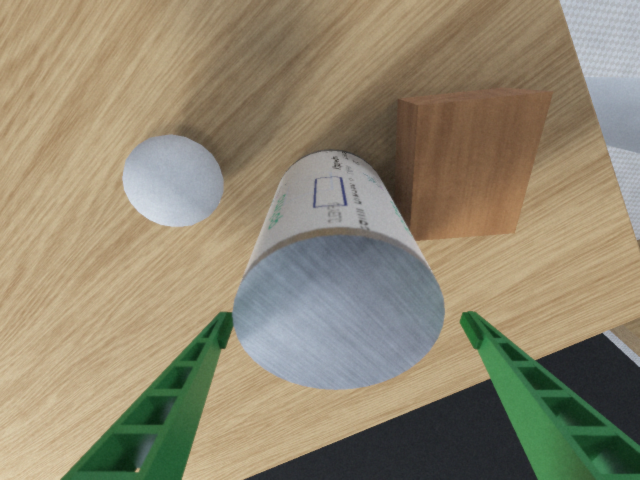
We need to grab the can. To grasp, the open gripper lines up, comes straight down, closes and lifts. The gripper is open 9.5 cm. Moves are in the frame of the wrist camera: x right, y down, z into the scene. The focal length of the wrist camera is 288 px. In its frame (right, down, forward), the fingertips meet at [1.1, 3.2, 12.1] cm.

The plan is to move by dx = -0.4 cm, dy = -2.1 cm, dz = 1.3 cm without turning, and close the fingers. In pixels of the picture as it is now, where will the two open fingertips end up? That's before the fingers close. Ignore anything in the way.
[233, 263] and [437, 262]

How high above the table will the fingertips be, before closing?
7.2 cm

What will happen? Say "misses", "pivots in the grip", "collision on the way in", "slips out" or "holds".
holds
